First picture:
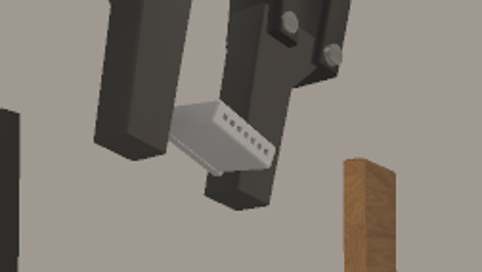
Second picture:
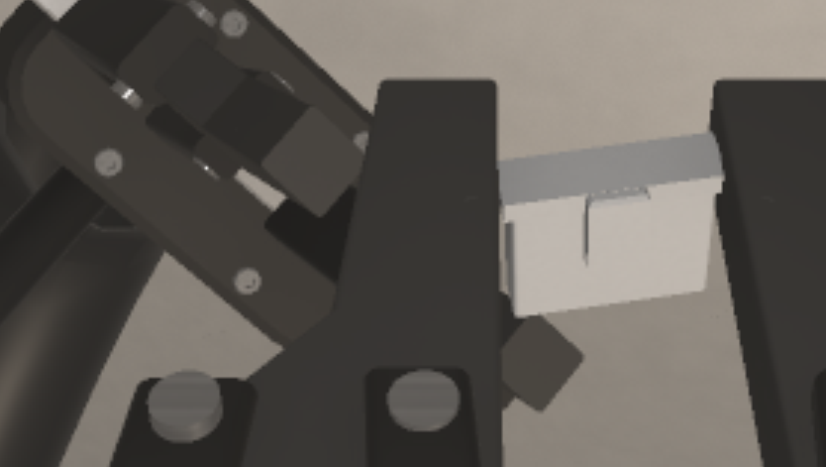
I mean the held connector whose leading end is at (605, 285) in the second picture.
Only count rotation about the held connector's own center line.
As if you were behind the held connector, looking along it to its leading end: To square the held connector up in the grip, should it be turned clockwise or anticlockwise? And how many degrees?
9 degrees clockwise
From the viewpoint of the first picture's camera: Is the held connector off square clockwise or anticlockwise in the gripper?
clockwise
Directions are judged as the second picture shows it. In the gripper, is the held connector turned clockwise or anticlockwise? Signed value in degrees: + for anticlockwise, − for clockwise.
9
